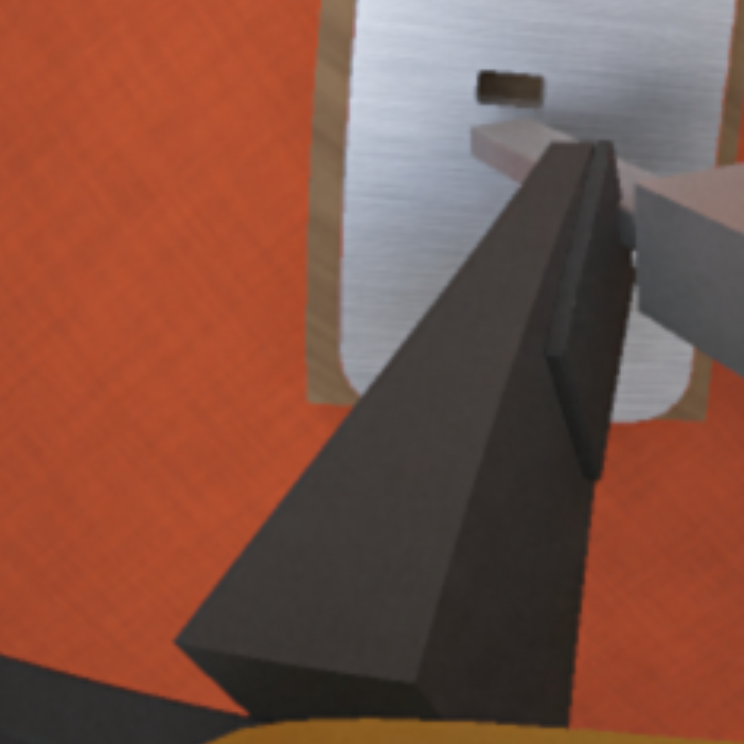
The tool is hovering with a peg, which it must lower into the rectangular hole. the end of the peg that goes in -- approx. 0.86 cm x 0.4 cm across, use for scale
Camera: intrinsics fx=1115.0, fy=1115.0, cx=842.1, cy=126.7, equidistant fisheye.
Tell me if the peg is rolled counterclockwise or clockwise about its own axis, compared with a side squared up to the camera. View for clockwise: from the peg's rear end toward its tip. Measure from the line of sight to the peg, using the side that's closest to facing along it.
counterclockwise
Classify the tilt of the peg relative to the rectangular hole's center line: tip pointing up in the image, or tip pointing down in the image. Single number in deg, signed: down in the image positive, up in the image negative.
-3
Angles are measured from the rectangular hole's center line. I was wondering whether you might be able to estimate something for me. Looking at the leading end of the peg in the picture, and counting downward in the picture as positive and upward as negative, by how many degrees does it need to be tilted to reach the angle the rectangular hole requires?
+3°
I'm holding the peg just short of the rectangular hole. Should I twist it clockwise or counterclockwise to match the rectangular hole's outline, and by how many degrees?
Clockwise, 8 degrees.
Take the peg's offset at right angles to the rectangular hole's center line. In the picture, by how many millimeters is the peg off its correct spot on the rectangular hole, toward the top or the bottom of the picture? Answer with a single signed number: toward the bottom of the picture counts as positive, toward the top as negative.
+4.6 mm
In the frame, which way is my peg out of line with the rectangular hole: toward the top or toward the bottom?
bottom
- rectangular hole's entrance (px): (510, 89)
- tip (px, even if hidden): (500, 137)
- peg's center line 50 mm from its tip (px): (729, 254)
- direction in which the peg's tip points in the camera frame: [-0.64, -0.20, 0.74]
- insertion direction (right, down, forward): [-0.32, -0.18, 0.93]
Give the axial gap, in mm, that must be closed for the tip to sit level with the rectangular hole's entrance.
Hard to tell when looking along the axis: probably 1 to 17 mm. A side view would settle it.
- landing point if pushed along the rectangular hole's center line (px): (499, 125)
